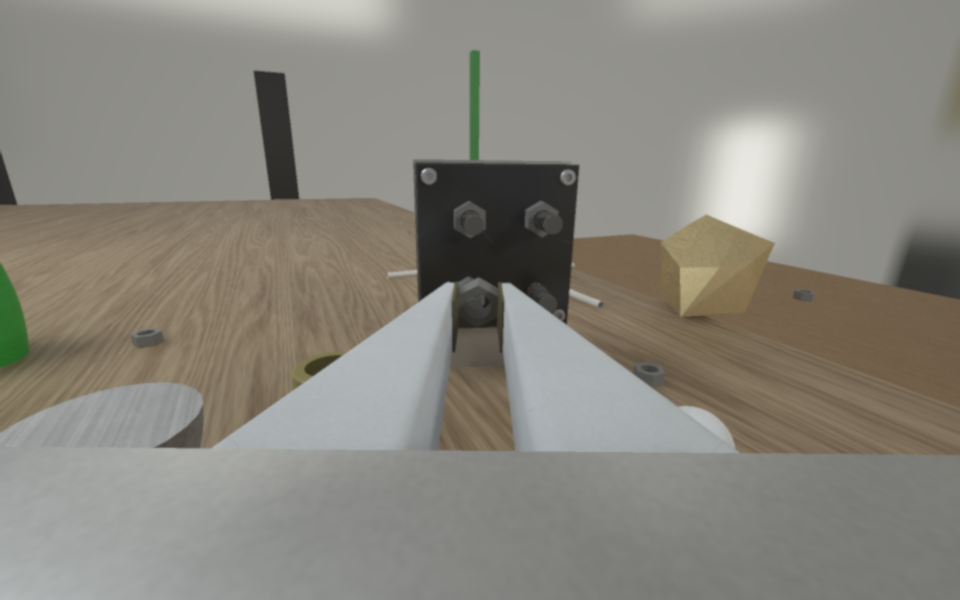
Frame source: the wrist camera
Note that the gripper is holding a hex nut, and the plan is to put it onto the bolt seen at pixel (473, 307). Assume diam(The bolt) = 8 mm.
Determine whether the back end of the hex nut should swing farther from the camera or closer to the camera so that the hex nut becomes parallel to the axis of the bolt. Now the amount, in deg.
closer, 4°

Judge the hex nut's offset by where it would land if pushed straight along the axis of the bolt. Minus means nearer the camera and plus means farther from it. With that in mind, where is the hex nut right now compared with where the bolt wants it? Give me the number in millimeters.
-12.9 mm

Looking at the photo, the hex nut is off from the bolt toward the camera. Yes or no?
Yes

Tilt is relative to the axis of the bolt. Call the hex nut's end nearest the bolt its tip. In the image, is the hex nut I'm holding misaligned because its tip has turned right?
Yes

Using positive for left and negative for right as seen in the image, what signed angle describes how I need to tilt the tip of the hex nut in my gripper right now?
11°
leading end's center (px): (478, 297)
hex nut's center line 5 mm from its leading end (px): (477, 304)
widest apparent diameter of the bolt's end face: 19 px
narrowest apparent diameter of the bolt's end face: 18 px
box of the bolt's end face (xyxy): [464, 298, 482, 316]
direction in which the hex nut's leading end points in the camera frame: [0.04, -0.42, 0.91]
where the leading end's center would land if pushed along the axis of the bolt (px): (470, 276)
